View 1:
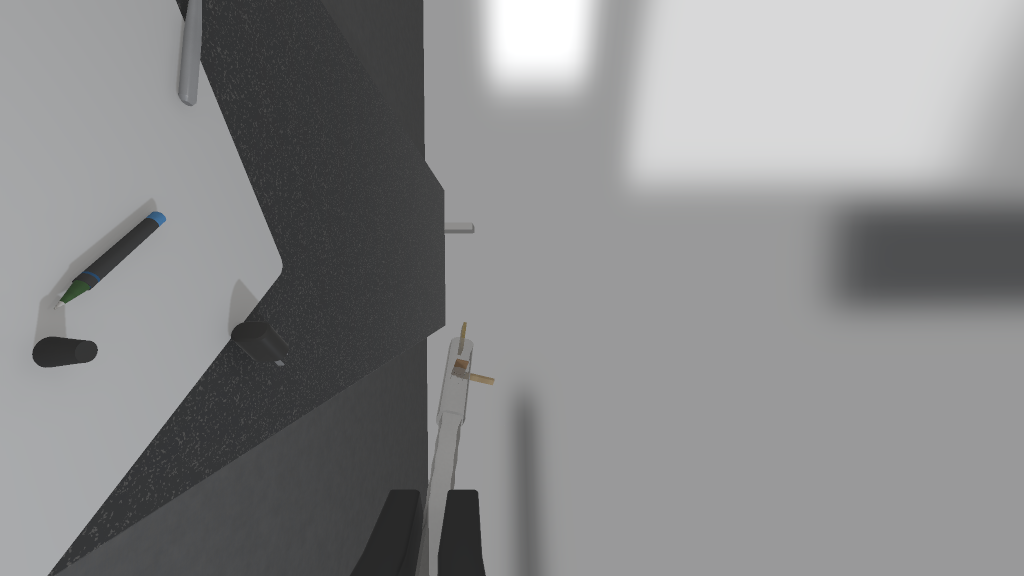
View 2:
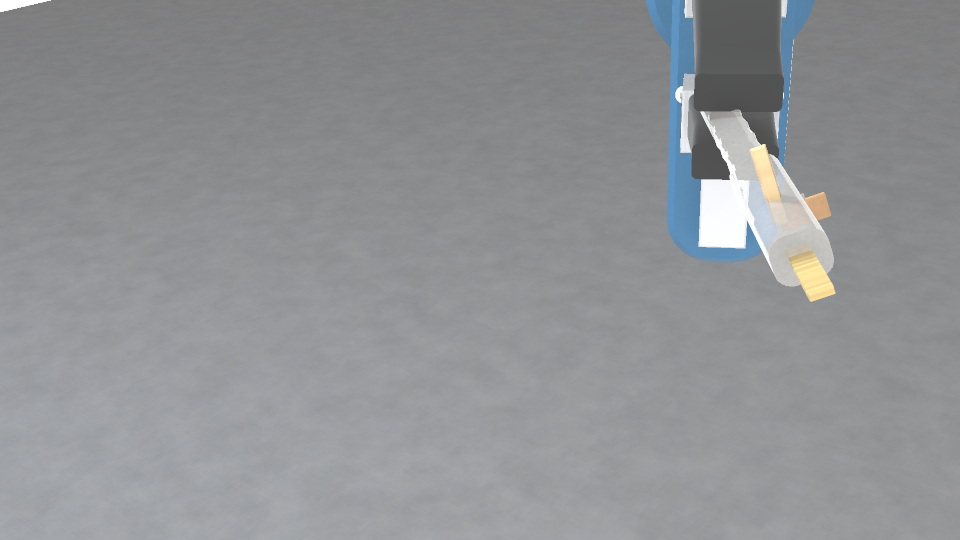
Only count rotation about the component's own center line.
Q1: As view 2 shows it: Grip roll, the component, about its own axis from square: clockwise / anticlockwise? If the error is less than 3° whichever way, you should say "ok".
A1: anticlockwise
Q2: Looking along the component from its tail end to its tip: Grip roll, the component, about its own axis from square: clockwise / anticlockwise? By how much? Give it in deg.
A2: clockwise, 19°
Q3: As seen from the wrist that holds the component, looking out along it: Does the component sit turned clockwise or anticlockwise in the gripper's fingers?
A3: clockwise
